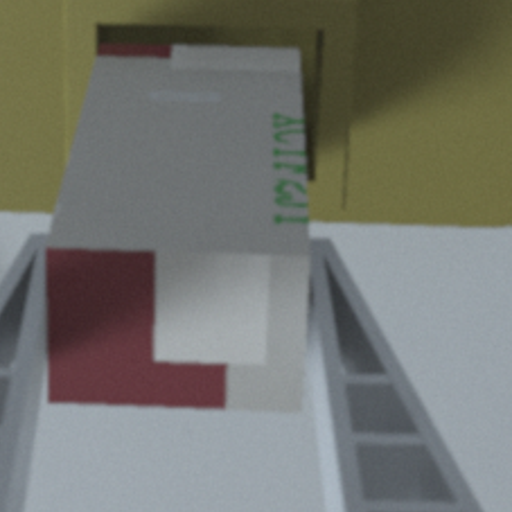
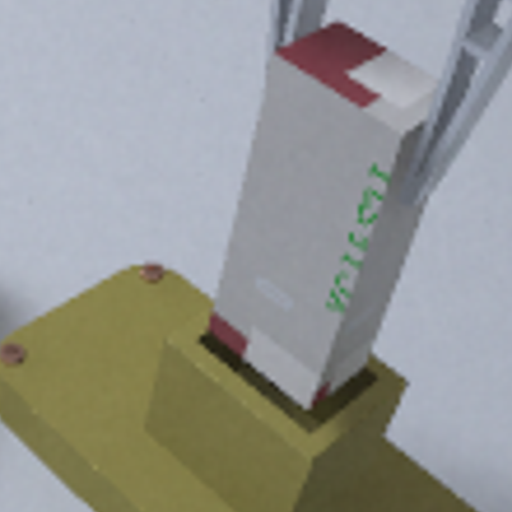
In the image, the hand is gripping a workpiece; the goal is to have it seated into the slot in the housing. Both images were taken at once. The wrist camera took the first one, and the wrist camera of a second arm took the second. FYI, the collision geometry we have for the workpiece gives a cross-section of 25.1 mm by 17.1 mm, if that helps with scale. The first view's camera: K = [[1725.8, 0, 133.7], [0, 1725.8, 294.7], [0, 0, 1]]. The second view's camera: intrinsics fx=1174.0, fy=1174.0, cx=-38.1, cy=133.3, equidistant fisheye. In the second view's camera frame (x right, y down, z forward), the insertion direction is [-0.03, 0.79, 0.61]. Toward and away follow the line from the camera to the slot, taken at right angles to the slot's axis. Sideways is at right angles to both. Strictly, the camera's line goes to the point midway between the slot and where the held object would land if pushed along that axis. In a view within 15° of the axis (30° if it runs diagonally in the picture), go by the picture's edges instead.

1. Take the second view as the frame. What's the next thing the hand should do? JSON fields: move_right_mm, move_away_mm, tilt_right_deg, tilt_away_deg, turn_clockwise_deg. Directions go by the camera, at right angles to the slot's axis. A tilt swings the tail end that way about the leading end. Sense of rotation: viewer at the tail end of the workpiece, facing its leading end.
{"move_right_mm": 1.0, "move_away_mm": -0.6, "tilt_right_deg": 0, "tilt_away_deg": 0, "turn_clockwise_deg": 0}
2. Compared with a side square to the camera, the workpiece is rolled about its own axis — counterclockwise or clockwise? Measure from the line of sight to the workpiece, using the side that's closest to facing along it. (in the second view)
Clockwise
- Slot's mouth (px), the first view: (207, 103)
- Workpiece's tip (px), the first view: (197, 109)
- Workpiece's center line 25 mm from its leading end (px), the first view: (190, 186)
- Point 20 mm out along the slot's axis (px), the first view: (202, 162)
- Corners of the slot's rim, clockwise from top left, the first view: (95, 23), (324, 28), (315, 181), (96, 175)
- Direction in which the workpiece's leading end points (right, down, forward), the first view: [0.07, -0.45, 0.89]
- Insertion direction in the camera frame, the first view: [0.07, -0.45, 0.89]
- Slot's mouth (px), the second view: (288, 359)
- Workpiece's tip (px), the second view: (286, 347)
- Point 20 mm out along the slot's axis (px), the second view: (313, 282)
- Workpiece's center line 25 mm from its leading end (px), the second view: (318, 248)
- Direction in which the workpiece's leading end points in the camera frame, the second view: [-0.03, 0.79, 0.61]
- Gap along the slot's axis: 2.4 mm
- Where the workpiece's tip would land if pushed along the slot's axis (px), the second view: (284, 355)
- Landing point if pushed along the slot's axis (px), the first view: (198, 103)
